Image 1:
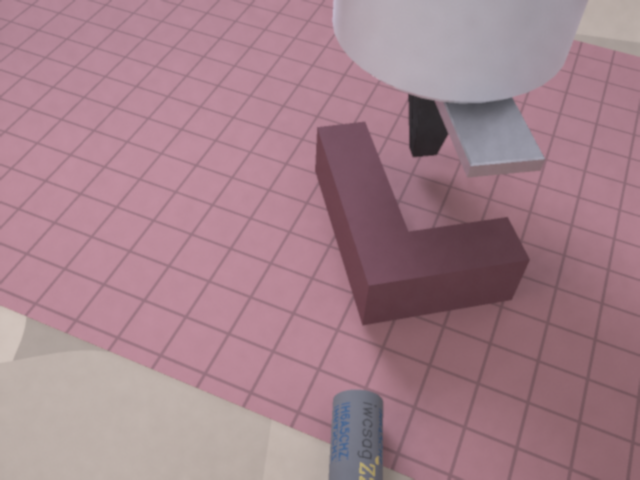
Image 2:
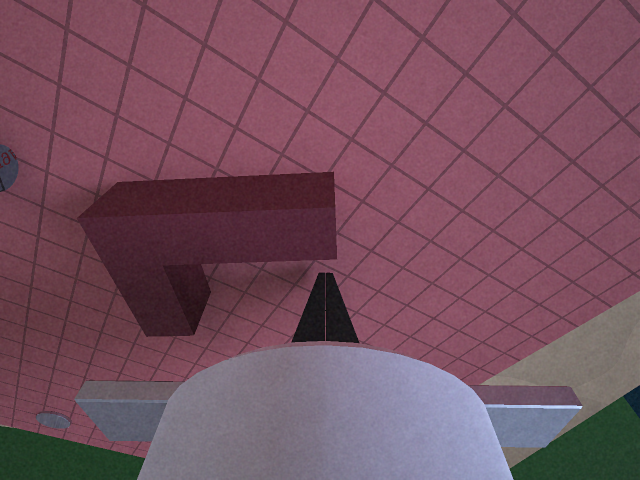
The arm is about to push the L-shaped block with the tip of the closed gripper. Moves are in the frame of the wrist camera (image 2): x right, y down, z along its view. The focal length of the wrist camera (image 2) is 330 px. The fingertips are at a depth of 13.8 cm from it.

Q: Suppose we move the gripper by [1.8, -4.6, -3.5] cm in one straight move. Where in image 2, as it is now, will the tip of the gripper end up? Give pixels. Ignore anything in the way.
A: [386, 147]

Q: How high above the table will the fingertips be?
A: 0.8 cm

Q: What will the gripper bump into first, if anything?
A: The L-shaped block

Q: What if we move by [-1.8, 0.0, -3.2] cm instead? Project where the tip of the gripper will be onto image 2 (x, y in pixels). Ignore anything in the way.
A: [272, 293]

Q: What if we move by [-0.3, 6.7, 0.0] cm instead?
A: [318, 441]

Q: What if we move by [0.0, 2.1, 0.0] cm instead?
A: [325, 330]

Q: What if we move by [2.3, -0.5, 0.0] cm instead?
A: [380, 268]
